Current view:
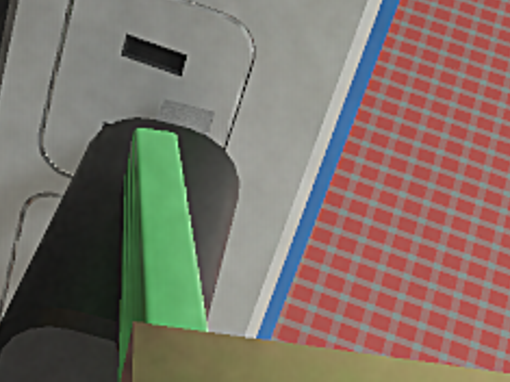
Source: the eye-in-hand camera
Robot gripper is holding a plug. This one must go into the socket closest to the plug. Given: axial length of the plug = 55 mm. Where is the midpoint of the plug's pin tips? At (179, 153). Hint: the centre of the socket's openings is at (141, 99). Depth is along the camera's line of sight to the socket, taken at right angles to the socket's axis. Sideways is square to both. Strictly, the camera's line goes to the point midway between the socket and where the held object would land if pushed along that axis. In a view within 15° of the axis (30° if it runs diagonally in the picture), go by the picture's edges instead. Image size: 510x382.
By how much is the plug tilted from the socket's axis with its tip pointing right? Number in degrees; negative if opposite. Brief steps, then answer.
Tip at (179, 153)
30 mm back along its center line: (127, 289)
If it were straight, that would be at (109, 284)
The difference has a component of 18.7 px right
At about 9.48 px/mm, that's 18.7 / 9.48 = 2.0 mm
Its rear end leans asin(2.0 / 30) = 4° that way, so its tip points left
Answer: -4

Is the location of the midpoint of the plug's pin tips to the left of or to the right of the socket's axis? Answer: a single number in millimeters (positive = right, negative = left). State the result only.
7.3

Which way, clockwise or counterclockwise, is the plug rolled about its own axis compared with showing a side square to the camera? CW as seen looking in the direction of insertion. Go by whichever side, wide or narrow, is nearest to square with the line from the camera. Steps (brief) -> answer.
Across its tip, its midline runs from (154, 146) to (203, 159)
Square to the camera, that would run from (155, 144) to (202, 162)
So it's rolled about 7° counterclockwise
Answer: counterclockwise

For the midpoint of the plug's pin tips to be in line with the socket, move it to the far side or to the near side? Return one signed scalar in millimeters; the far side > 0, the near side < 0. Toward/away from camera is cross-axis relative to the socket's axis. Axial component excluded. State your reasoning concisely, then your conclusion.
Tip at (179, 153), socket at (141, 99)
Gap along the axis ≈ 1.5 mm
Pushed straight in, it lands at (182, 147)
Its miss has a component of 21.3 px to the far side
Scale that way ≈ 6.93 px/mm
Offset = 21.3 / 6.93 = 3.1 mm
Answer: -3.1
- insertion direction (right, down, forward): [0.27, -0.49, 0.83]
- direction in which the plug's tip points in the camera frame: [0.21, -0.51, 0.83]
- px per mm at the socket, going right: 8.1
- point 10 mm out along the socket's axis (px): (118, 136)
